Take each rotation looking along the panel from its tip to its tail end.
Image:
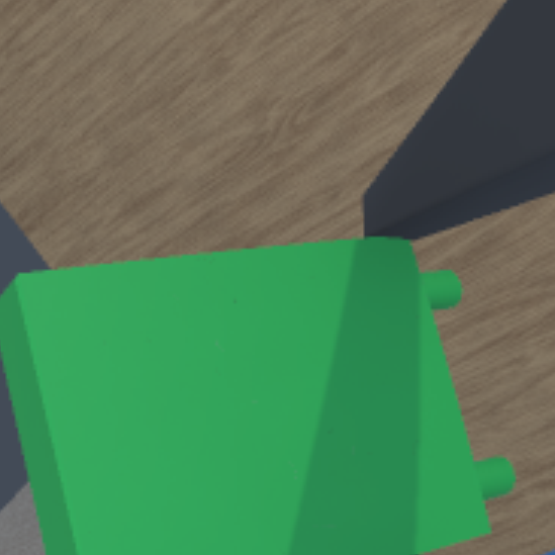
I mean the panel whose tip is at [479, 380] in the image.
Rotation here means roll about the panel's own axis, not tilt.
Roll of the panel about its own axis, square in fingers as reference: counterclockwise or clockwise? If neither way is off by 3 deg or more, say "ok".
clockwise

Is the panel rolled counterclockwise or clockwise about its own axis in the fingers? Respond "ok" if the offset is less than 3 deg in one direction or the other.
clockwise
